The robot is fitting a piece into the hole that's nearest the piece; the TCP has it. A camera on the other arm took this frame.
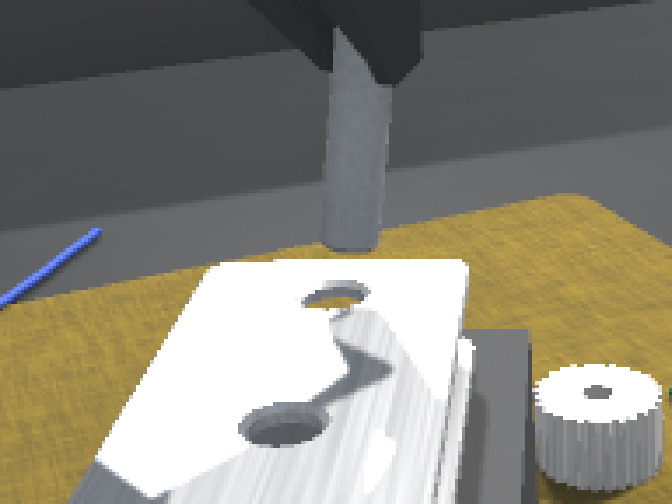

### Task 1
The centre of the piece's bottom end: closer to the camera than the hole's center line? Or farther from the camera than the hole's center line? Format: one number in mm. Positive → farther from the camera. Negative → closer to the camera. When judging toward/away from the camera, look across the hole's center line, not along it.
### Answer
-2

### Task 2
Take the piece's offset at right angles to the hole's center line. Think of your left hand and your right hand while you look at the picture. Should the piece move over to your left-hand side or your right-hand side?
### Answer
It should move over to the left-hand side.

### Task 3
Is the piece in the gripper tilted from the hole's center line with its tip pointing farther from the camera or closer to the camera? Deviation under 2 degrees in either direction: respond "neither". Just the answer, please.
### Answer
Closer

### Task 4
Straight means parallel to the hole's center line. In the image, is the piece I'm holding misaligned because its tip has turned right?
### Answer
No

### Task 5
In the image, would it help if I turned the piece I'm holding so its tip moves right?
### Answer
Yes
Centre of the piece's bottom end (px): [348, 248]
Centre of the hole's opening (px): [332, 294]
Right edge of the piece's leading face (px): [371, 249]
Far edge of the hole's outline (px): [331, 281]
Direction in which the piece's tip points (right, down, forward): [-0.08, 0.98, 0.17]
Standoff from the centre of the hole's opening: 10 mm
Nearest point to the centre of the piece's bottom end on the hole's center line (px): [328, 245]
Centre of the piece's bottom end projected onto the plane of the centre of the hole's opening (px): [352, 297]
